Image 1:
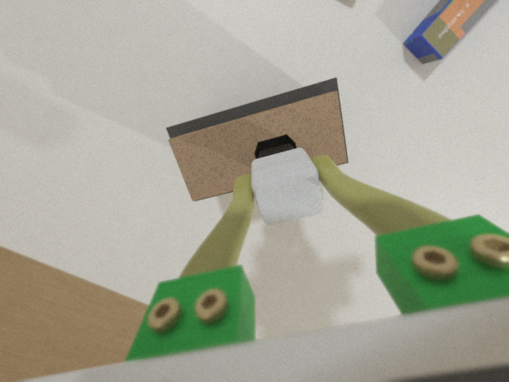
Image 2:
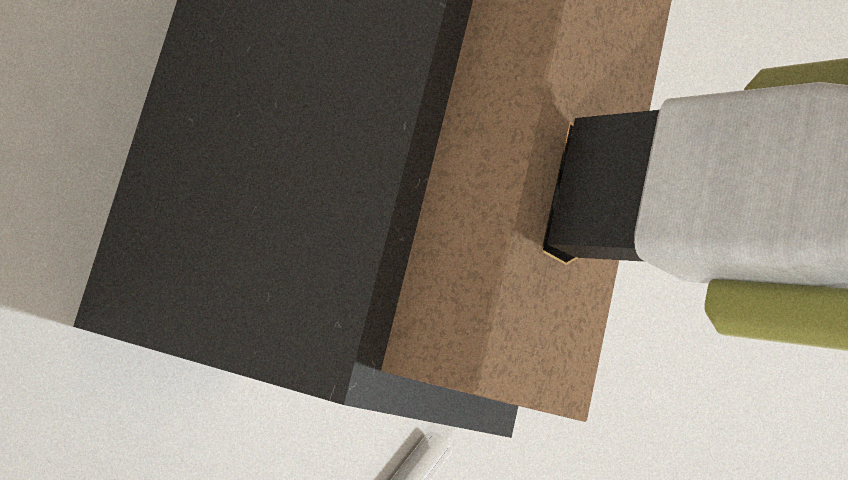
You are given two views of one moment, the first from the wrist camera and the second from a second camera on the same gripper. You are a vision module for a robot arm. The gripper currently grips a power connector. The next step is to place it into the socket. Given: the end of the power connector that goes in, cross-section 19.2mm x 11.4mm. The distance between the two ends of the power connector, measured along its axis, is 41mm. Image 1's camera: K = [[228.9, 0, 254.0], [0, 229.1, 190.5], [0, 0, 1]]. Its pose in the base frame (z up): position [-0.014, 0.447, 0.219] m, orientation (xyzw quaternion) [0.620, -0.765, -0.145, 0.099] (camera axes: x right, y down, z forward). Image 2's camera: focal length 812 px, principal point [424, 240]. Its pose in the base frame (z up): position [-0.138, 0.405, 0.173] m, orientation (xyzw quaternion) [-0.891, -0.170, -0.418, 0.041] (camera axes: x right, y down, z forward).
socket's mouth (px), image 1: [275, 150]
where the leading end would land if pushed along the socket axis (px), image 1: [276, 156]
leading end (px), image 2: [582, 193]

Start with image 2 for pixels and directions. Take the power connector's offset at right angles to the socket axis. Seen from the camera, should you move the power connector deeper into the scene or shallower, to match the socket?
Deeper

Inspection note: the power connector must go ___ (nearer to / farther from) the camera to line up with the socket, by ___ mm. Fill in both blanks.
Farther from, 3.0 mm
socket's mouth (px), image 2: [575, 198]
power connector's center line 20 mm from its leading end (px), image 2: [708, 191]
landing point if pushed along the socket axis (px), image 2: [565, 192]

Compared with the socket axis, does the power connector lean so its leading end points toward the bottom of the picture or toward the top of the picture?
down
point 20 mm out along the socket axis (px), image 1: [278, 159]
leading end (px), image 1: [277, 158]
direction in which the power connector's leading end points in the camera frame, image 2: [-0.67, -0.03, 0.74]
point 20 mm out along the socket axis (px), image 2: [703, 204]

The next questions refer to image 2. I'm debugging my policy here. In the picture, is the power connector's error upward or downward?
Upward

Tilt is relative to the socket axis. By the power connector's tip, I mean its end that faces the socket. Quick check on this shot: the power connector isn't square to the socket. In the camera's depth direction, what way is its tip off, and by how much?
Away from the camera, 7.6°

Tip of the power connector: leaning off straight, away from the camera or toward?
Away
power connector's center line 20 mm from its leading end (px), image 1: [282, 175]
